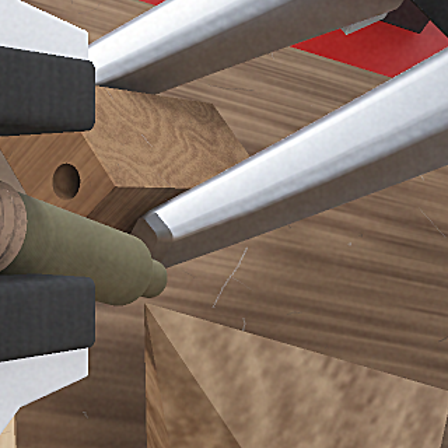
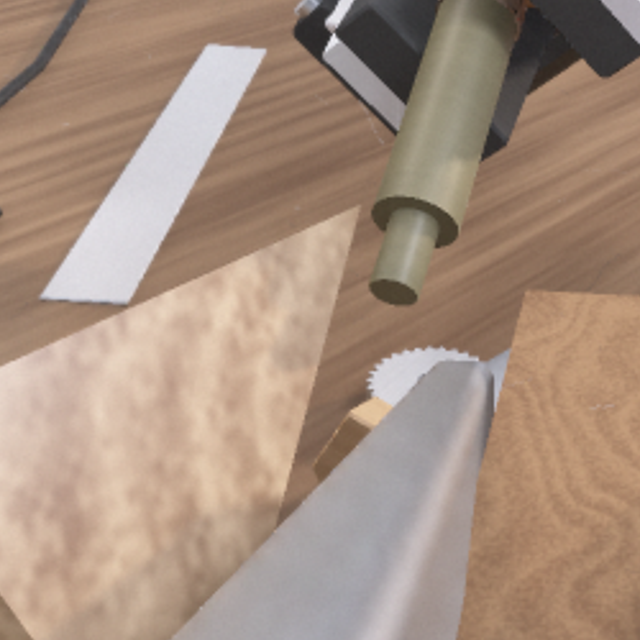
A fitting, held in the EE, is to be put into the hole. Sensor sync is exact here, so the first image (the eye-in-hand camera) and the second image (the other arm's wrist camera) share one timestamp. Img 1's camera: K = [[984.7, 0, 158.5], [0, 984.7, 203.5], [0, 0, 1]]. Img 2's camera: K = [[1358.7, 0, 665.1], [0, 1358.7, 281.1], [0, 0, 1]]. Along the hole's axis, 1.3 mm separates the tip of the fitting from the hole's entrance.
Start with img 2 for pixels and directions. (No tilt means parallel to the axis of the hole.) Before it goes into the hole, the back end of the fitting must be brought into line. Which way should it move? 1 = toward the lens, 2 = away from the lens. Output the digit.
2
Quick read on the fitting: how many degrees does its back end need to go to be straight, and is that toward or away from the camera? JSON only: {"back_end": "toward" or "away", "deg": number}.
{"back_end": "away", "deg": 15}
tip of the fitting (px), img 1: (151, 279)
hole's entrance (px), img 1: (66, 181)
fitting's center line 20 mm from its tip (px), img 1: (86, 259)
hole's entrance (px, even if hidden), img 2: (596, 341)
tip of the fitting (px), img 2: (393, 293)
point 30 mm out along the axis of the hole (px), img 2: (626, 183)
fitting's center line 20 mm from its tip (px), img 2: (435, 159)
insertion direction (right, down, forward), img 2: [-0.10, 0.67, -0.73]
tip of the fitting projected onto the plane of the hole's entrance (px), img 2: (390, 300)
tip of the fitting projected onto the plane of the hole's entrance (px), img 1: (155, 278)
